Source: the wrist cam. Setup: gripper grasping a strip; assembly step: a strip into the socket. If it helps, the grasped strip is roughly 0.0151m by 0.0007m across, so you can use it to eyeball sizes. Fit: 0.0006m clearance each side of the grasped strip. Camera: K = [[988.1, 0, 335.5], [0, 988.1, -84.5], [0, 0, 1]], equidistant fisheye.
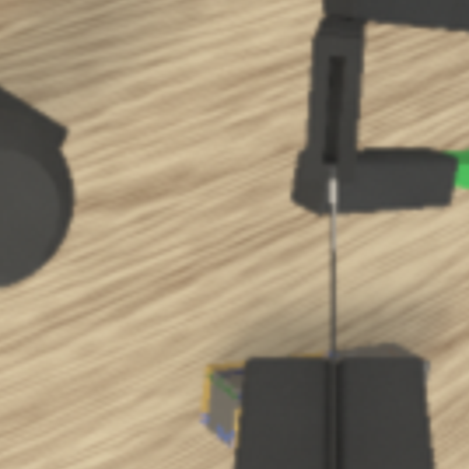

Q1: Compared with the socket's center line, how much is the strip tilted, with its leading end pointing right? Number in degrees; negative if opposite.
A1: -5

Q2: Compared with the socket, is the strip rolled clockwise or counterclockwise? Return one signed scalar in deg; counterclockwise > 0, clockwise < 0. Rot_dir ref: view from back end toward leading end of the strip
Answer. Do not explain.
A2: 4

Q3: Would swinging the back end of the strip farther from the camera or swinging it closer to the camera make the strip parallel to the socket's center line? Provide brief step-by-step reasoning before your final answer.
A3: If it were straight, the strip would be seen about 19° from end-on
It's seen about 34° from end-on
Its back end leans 34 - 19 = 15° farther from the camera, so its leading end points closer to the camera
So: closer

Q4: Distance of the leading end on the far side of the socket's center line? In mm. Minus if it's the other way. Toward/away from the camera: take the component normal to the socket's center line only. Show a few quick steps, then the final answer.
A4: Leading end at x=333, y=208, socket at x=333, y=110
Gap along the axis ≈ 2.6 mm
Pushed straight in, it lands at x=334, y=203
Its miss has a component of 91.2 px farther from the camera
Scale that way ≈ 6.38 px/mm
Offset = 91.2 / 6.38 = 14.3 mm
So: 14.3

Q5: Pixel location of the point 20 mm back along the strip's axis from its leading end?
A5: x=333, y=291

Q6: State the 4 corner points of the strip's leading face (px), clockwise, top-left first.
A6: x=330, y=166, x=335, y=165, x=336, y=249, x=331, y=249

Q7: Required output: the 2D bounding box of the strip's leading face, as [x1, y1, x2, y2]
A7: [330, 165, 336, 249]

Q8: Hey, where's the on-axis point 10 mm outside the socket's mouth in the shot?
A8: x=330, y=127

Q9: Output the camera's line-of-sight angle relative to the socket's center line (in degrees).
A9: 14

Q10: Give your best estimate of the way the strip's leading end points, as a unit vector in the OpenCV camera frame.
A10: [0.00, -0.29, 0.96]
